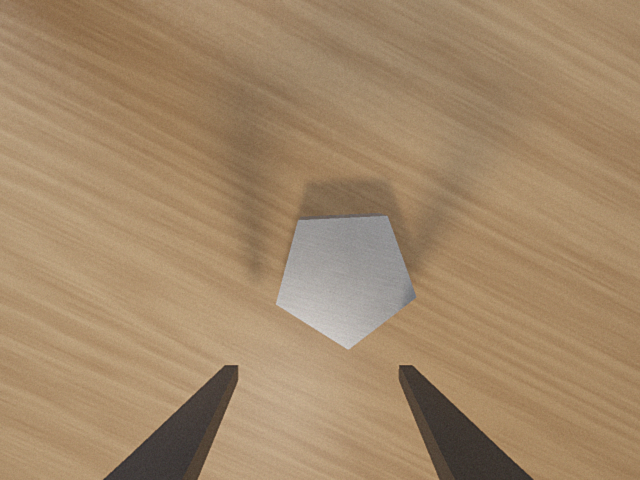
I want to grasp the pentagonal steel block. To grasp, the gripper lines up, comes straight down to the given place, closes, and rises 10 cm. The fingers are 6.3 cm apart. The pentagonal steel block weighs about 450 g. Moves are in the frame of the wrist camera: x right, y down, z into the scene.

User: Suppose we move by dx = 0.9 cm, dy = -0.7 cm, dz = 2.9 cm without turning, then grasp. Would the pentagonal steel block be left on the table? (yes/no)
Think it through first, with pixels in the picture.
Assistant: Open fingertips: [270, 335] and [405, 335]
Their height above the table: 1.3 cm
Way in: clear.
The fingers overlap it by 1.0 cm from their tips.
They only catch its edge, so the first finger pushes it aside.
Answer: yes

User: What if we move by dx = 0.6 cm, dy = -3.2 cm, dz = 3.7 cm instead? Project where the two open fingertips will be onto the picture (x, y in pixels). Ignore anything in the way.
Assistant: [265, 280] and [395, 280]
